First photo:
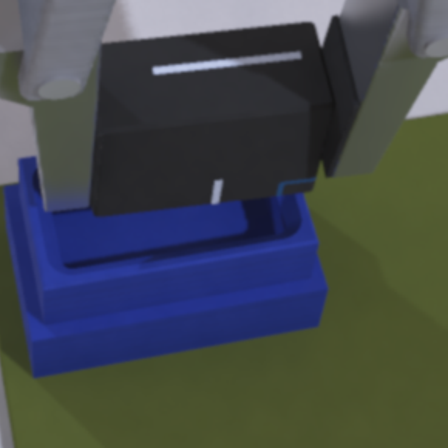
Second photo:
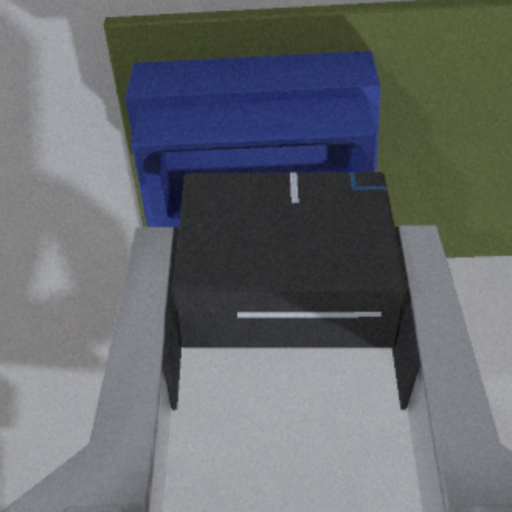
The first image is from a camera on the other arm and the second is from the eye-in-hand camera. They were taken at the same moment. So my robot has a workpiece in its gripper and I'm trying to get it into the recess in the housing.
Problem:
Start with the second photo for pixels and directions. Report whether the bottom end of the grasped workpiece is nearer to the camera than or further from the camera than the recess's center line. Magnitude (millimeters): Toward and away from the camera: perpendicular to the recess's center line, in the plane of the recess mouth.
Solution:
Nearer, 2 mm

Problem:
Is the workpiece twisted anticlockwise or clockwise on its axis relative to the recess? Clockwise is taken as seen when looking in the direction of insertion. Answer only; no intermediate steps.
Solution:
Clockwise

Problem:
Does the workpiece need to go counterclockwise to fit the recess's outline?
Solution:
Yes

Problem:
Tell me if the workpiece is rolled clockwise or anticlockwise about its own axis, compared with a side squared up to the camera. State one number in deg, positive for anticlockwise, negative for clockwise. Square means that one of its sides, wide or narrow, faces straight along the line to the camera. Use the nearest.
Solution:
-3

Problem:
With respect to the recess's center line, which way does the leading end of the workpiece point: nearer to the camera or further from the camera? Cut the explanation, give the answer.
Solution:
Nearer

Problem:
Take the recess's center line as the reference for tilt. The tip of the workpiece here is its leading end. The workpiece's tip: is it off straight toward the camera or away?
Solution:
Toward, by 3°.
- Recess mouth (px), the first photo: (166, 198)
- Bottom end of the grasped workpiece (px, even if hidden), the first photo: (196, 163)
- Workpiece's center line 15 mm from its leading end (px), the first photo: (204, 105)
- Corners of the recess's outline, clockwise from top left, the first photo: (45, 172), (262, 137), (289, 224), (63, 263)
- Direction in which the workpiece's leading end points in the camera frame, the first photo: [-0.05, 0.59, 0.80]
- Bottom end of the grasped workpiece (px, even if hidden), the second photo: (283, 202)
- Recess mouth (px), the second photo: (256, 191)
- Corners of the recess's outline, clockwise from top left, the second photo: (154, 160), (353, 151), (352, 219), (166, 227)
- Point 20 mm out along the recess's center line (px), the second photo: (256, 282)
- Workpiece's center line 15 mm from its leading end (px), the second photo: (286, 276)
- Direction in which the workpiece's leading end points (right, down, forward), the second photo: [0.01, -0.64, 0.77]
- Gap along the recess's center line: 5 mm
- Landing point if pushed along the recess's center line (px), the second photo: (282, 181)
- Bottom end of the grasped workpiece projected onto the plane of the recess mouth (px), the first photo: (194, 183)

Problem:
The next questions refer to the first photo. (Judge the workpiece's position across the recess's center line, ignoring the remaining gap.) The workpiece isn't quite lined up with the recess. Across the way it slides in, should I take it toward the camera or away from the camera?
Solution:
toward

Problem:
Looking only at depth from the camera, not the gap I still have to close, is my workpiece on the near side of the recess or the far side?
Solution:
It's on the far side.
